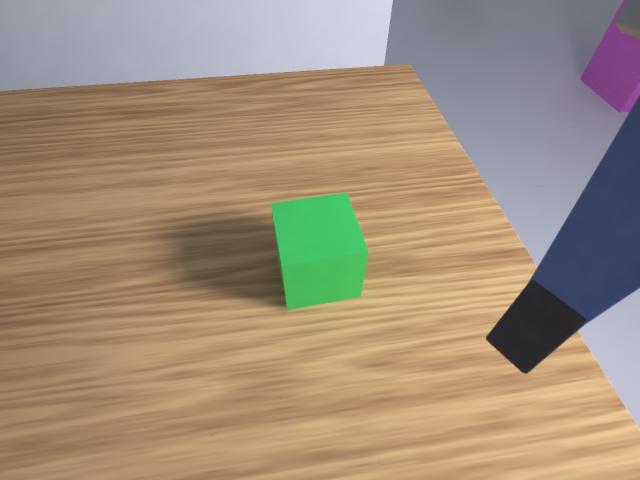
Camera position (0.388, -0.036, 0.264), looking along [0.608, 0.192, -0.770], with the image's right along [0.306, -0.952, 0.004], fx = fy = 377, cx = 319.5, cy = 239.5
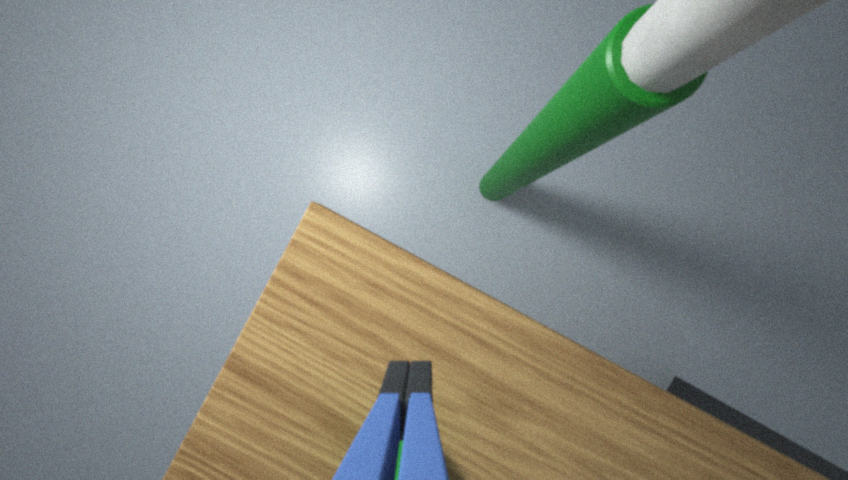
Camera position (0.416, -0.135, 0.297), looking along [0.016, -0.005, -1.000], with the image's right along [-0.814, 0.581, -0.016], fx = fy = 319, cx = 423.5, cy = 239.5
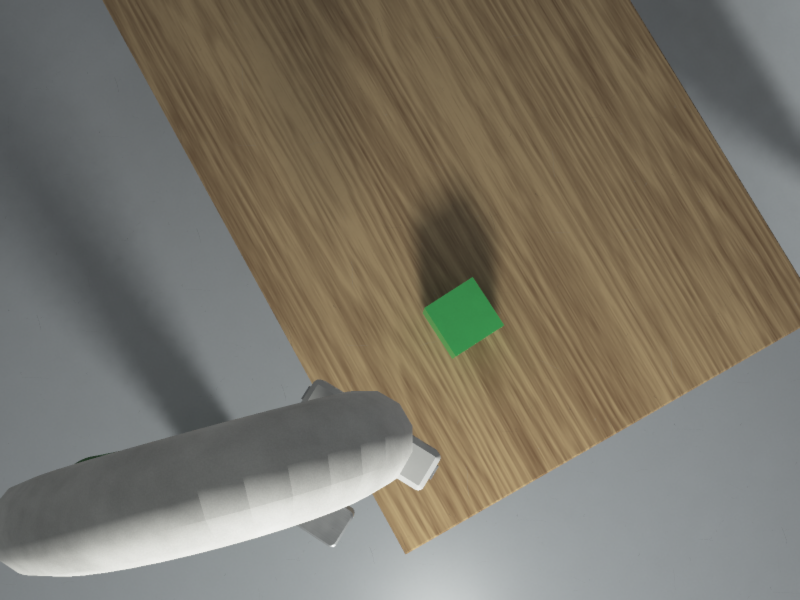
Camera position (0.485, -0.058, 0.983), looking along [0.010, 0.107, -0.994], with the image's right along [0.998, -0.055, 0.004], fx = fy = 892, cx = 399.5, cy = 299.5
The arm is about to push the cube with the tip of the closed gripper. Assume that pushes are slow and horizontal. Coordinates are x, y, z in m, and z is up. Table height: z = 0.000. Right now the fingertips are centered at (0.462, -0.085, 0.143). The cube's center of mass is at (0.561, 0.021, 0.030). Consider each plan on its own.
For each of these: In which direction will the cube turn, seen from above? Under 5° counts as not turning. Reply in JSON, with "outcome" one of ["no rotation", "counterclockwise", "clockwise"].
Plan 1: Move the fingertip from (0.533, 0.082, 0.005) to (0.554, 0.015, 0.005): {"outcome": "counterclockwise"}
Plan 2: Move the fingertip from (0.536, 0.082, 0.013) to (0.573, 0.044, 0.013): {"outcome": "clockwise"}
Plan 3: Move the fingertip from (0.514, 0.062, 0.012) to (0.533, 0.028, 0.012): {"outcome": "counterclockwise"}
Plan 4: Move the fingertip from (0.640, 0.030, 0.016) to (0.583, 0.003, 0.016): {"outcome": "clockwise"}
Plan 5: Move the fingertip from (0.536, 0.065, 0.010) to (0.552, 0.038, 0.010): {"outcome": "no rotation"}
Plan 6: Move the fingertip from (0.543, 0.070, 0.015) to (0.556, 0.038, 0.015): {"outcome": "no rotation"}
